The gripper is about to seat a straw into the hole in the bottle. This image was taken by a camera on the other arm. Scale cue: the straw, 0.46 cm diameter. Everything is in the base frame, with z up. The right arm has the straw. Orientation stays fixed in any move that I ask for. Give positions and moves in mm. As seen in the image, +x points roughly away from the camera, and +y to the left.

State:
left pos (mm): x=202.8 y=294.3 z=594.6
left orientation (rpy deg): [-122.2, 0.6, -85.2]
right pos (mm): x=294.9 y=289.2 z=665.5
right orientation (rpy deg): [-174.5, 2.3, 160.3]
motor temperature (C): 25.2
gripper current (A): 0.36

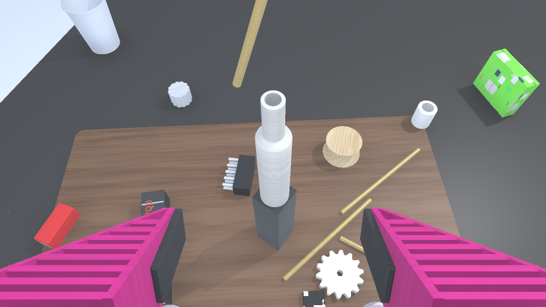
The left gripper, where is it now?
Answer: x=202.8 y=294.3 z=594.6

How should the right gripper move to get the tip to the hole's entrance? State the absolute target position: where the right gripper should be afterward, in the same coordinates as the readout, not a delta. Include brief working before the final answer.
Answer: Now at x=294.9 y=289.2 z=665.5
Move by x=-0.5 y=-18.9 z=-10.0
x: 294.9 - 0.5 = 294.4
y: 289.2 - 18.9 = 270.3
z: 665.5 - 10.0 = 655.5
So: x=294.4 y=270.3 z=655.5

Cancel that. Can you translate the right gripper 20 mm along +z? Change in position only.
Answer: x=0.0 y=0.0 z=20.0
